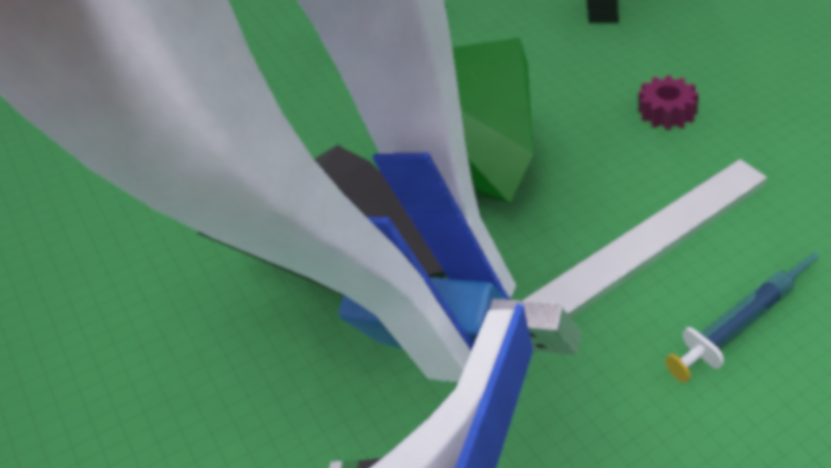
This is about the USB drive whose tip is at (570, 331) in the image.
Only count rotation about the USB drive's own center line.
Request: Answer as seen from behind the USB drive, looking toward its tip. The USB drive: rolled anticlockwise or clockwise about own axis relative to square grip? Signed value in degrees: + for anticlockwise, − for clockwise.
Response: -17
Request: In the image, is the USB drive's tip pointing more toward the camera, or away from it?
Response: toward
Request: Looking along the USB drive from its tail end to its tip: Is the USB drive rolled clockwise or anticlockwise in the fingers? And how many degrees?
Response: clockwise, 17°
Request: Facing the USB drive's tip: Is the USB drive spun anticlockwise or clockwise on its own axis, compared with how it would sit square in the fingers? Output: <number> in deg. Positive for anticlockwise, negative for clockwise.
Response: 17
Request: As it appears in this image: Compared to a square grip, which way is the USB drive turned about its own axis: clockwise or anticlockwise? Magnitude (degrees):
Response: anticlockwise, 17°
